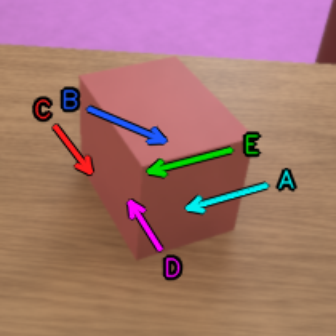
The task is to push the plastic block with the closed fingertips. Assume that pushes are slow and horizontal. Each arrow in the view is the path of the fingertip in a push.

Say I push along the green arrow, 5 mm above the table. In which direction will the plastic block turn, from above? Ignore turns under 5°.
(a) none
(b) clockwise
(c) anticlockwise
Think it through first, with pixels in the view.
The push goes from [230, 150] to [150, 171].
In the view, it goes mostly left.
The center of mass is at [157, 153]. Projected to the push's height, it's at [153, 190].
The push's line passes above the center of mass.
Pushing left, above the center of mass, turns it counterclockwise.
Answer: c
